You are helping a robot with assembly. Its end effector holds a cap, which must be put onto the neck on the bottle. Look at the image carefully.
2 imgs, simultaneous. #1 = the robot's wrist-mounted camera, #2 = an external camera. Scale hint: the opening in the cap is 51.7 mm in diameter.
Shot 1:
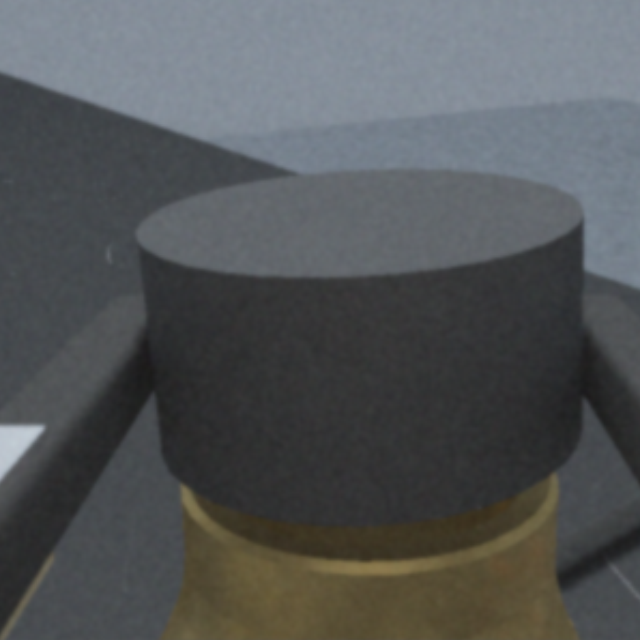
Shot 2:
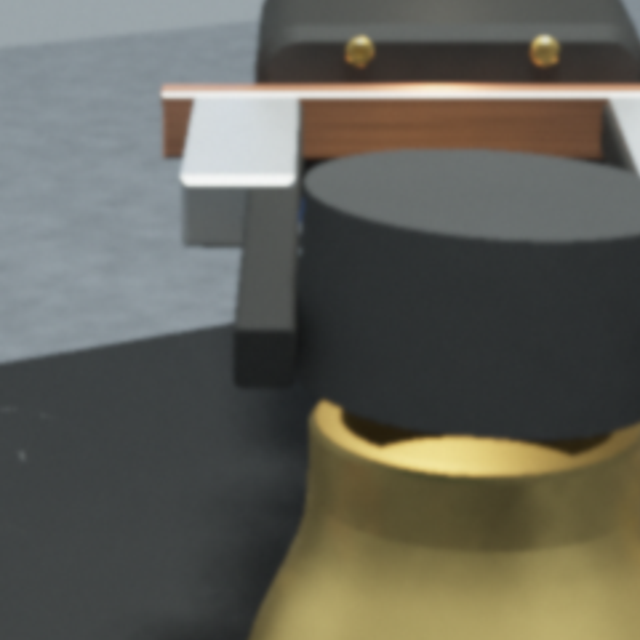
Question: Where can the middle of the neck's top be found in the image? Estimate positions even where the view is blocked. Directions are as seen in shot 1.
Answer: (369, 467)
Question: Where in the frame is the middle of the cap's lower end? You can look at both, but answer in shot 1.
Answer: (370, 423)
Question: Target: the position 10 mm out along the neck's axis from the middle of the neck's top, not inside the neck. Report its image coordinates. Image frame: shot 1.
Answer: (369, 397)
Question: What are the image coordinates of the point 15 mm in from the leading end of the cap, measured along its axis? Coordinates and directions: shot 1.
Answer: (365, 315)
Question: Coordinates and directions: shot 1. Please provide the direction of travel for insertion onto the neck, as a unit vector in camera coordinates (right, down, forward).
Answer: [0.00, 0.96, 0.29]
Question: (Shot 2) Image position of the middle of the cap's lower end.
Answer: (477, 378)
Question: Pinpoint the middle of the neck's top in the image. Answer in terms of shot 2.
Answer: (476, 417)
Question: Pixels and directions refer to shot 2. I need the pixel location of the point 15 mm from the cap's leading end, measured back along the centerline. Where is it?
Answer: (486, 280)
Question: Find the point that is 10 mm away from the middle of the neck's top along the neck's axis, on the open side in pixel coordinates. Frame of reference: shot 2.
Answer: (479, 354)
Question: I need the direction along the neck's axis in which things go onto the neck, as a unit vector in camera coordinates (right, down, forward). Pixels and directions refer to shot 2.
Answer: [0.02, 0.95, 0.32]
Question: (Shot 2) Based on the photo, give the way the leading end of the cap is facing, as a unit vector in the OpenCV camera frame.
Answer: [-0.03, 0.94, 0.33]
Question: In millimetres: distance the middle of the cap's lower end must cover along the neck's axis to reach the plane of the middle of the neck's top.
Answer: 6.3 mm
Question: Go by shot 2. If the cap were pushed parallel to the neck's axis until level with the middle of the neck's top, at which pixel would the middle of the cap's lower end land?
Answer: (475, 417)
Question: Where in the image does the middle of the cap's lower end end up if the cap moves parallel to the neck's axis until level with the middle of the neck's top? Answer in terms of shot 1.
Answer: (370, 466)
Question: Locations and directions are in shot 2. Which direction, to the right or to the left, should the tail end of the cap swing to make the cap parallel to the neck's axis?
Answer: Left
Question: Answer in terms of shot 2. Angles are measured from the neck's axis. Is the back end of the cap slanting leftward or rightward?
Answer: It slants rightward.
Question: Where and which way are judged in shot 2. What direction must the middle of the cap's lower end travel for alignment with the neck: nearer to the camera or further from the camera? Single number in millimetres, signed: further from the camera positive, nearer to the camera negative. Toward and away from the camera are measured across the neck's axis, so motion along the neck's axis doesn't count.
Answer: 0.1
